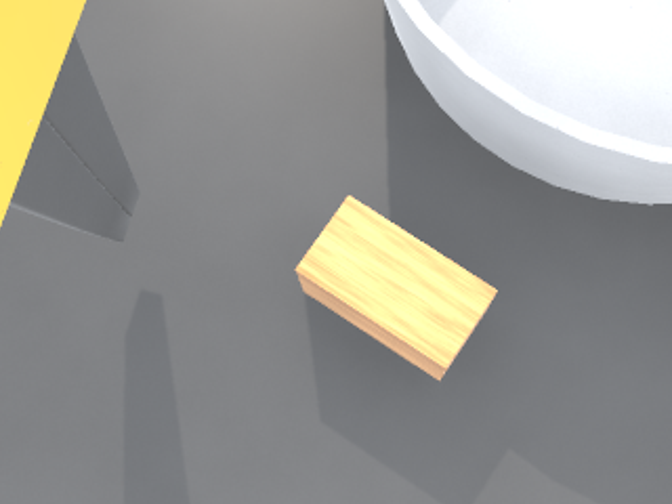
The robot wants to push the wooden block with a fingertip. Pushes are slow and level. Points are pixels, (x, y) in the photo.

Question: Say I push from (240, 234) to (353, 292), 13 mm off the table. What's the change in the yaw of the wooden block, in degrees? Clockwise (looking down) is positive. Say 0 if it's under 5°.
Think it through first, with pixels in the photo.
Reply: In the photo, it goes mostly right.
The center of mass is at (395, 291).
The push's line passes below the center of mass.
Pushing right, below the center of mass, turns it counterclockwise.
Answer: -17
